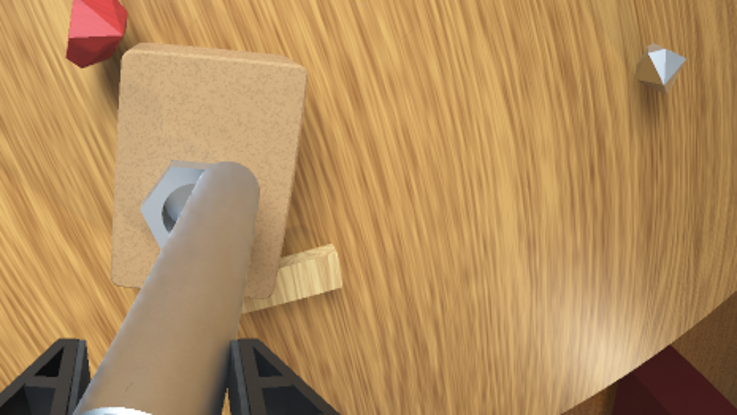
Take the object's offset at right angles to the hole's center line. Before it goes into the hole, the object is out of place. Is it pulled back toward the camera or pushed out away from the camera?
Pulled back
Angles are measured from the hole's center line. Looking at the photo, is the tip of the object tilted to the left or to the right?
To the right.
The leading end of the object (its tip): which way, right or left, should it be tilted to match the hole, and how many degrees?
Left, 9.4°
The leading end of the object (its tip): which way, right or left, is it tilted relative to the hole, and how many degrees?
Right, 9.4°
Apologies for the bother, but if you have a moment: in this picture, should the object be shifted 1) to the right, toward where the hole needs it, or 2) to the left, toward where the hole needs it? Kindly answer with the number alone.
2
